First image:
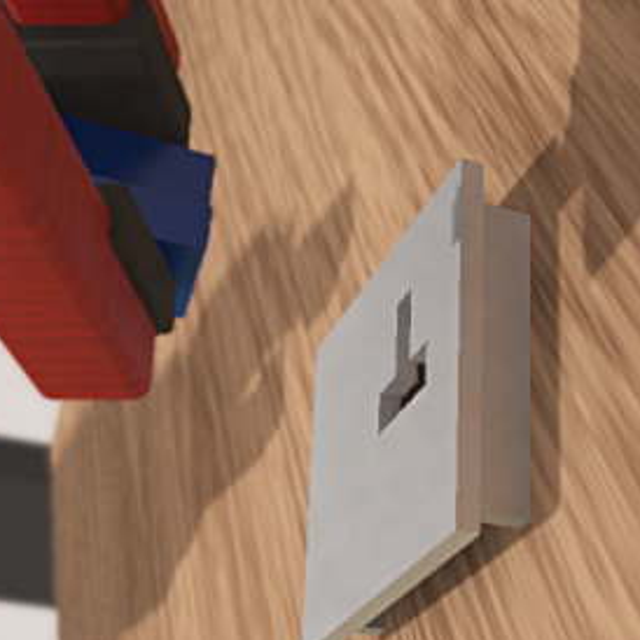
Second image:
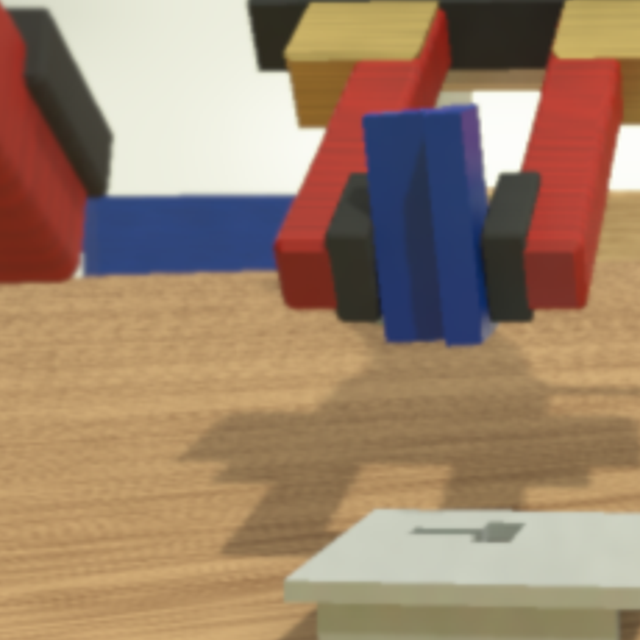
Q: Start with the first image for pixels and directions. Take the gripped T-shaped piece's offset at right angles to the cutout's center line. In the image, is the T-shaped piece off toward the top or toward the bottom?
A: Top
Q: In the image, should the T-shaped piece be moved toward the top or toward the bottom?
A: Bottom
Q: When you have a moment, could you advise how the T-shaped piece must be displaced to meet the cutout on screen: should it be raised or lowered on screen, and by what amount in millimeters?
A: Lowered, 8.4 mm
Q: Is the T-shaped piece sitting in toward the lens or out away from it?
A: in
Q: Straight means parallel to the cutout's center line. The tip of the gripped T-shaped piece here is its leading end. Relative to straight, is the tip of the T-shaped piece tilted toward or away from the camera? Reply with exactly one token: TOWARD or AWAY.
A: TOWARD
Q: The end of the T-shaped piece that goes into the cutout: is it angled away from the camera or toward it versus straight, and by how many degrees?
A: Toward the camera, 6°
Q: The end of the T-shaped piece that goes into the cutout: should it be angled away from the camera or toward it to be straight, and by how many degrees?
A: Away from the camera, 6°
